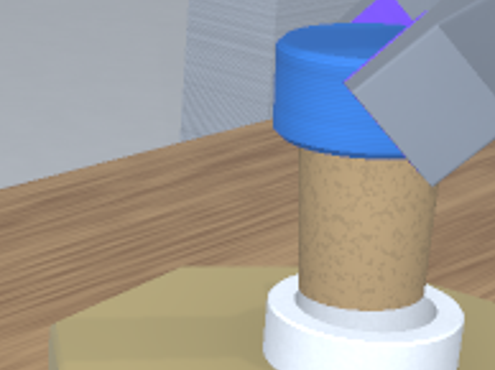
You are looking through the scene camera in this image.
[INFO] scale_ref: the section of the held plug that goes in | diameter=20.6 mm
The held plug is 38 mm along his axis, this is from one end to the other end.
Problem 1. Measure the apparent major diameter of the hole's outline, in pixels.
143 px
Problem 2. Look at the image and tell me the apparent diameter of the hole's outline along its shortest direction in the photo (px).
52 px
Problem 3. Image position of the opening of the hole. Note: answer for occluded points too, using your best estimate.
(365, 303)
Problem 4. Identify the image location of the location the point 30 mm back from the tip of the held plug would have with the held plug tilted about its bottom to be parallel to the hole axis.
(383, 94)
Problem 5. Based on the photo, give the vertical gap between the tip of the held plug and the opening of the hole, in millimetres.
2 mm
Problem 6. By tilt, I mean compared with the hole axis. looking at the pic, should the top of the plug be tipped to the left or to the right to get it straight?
right
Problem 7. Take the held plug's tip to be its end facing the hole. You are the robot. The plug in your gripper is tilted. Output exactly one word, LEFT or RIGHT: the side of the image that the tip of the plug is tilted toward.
RIGHT
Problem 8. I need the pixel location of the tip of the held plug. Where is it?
(361, 288)
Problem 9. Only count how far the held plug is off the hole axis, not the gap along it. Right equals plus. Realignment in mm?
1 mm
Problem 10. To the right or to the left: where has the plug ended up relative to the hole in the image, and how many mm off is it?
To the left, 1 mm
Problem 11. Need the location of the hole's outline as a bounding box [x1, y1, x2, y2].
[294, 277, 437, 332]
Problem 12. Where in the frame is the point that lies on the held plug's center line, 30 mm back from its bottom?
(374, 92)
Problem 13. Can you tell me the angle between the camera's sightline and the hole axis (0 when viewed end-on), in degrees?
68°
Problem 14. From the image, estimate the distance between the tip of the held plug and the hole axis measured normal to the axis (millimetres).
1 mm
